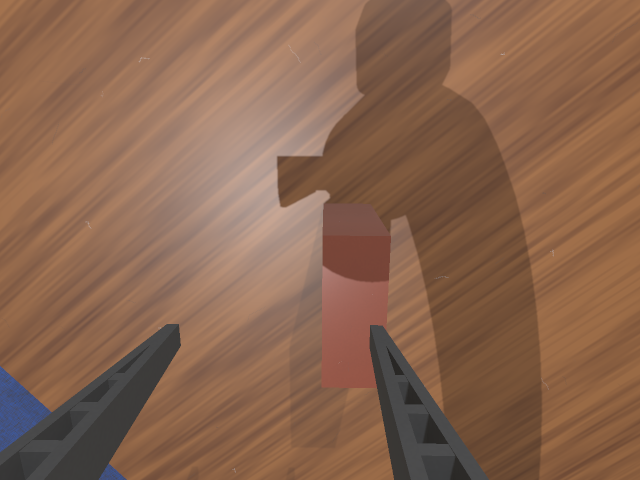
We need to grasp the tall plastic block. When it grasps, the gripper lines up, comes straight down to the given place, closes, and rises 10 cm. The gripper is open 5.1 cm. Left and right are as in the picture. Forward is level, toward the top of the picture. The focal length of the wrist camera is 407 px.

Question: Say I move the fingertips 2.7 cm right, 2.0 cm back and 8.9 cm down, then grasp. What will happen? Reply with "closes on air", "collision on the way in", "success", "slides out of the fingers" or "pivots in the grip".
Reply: success

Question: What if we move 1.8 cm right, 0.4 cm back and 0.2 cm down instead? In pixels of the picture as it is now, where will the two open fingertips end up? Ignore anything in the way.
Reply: [248, 346] and [434, 347]

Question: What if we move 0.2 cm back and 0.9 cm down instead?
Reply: [191, 327] and [366, 328]
